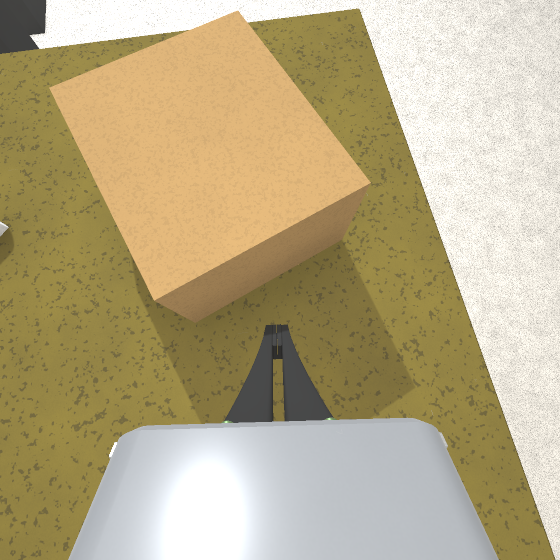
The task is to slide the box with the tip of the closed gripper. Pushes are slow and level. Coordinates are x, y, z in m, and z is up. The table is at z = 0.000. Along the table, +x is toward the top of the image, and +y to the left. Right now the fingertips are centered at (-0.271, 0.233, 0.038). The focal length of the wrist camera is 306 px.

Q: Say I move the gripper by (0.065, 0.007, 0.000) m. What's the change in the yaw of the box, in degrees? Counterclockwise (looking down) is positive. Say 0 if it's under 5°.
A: 7

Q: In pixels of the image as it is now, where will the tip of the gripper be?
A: (265, 222)

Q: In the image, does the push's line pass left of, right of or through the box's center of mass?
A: Right of it

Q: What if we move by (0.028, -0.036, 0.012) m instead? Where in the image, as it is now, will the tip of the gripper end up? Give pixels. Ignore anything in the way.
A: (344, 275)

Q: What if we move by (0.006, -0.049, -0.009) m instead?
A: (360, 322)

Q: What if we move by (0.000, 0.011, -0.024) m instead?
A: (259, 335)

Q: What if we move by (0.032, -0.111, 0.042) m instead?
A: (523, 249)
